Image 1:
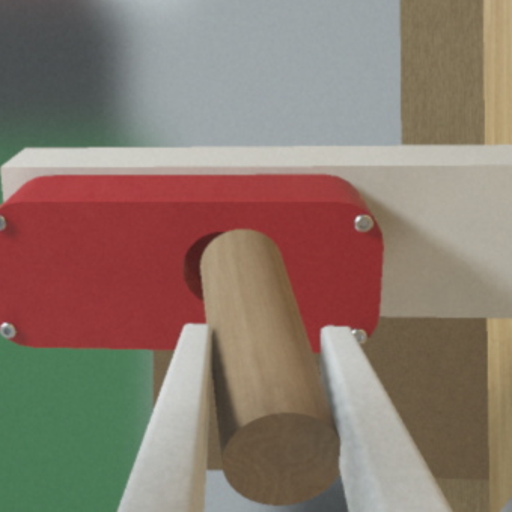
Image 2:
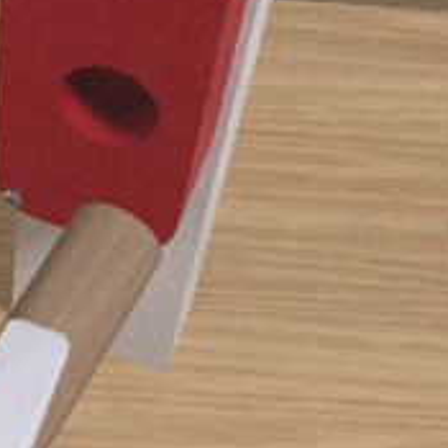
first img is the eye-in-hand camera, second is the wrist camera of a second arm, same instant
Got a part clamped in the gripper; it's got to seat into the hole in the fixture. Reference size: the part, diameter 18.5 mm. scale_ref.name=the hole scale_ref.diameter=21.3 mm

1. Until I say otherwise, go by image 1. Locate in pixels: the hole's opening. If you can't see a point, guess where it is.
x=222, y=269

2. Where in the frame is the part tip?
x=241, y=265

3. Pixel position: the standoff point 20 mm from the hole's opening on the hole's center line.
x=221, y=300

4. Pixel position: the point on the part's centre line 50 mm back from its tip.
x=273, y=417

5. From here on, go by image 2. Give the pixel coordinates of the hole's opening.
x=107, y=107

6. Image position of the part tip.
x=117, y=237

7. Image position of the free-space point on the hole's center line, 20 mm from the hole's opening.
x=73, y=178

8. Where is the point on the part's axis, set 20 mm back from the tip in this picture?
x=67, y=318

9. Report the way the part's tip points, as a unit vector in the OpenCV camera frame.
[0.50, -0.73, 0.47]

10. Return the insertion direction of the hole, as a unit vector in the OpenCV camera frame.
[0.36, -0.73, 0.58]

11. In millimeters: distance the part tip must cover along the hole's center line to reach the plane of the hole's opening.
26.3 mm

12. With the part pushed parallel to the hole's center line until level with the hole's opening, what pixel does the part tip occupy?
x=159, y=141

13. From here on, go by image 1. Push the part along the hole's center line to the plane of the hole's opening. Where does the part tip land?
x=240, y=228

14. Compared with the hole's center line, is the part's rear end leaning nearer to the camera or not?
no

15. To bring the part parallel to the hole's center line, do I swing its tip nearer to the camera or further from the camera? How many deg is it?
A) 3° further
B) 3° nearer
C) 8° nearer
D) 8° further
D

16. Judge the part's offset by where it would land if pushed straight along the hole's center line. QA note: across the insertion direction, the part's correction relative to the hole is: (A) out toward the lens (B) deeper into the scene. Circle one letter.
B

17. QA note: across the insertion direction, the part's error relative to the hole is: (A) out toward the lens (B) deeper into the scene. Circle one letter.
A

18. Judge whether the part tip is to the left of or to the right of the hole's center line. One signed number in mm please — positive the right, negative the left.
4.5

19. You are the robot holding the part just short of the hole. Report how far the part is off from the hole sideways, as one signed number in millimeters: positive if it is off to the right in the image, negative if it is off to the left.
+4.5 mm

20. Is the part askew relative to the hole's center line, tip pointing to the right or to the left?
left

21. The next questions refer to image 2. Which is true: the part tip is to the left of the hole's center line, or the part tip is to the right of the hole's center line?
right

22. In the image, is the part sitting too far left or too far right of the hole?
Right
